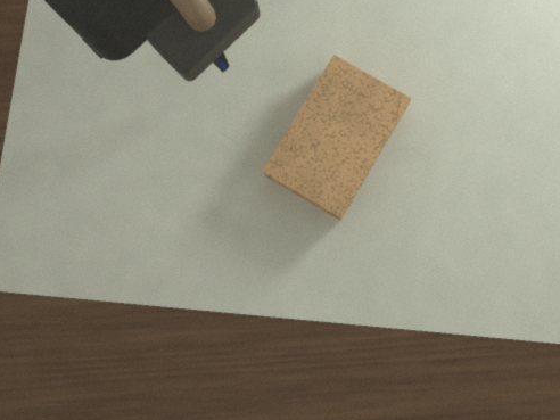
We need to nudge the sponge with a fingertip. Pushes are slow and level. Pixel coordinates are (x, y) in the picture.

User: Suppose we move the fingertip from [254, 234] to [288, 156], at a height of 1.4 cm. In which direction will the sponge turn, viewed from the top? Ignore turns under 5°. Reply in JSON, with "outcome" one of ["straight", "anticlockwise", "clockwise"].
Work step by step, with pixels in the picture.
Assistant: In the picture, it goes mostly up.
The center of mass is at [337, 138].
The push's line passes left of the center of mass.
Pushing up, left of the center of mass, turns it clockwise.
Answer: {"outcome": "clockwise"}
